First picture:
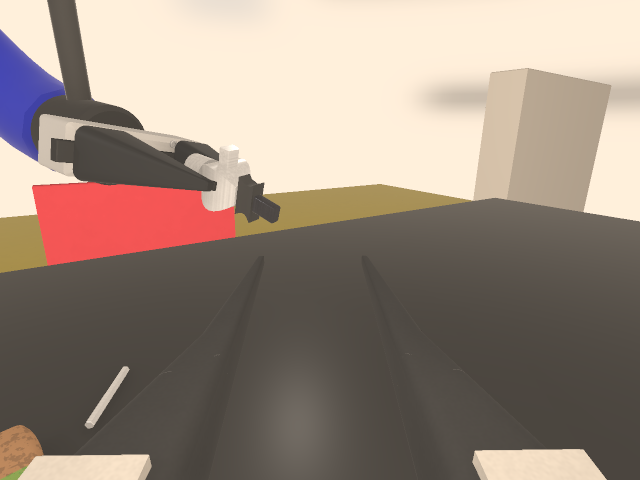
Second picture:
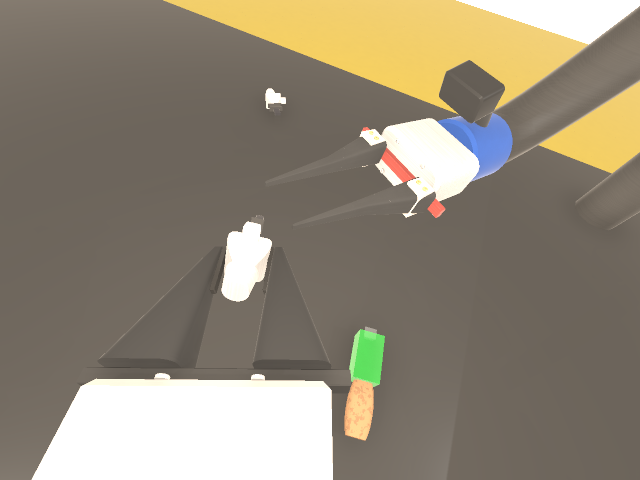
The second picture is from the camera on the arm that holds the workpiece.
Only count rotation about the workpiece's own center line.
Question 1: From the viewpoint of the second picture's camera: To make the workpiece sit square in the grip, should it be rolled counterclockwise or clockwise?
counterclockwise

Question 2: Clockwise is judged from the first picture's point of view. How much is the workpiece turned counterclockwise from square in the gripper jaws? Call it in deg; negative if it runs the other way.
+16

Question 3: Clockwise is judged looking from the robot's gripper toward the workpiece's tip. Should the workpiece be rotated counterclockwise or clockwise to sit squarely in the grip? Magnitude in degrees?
16° counterclockwise

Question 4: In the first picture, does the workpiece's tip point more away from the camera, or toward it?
toward

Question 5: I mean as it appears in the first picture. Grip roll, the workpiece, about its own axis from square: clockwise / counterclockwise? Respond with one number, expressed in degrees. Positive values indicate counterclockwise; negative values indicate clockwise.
+16
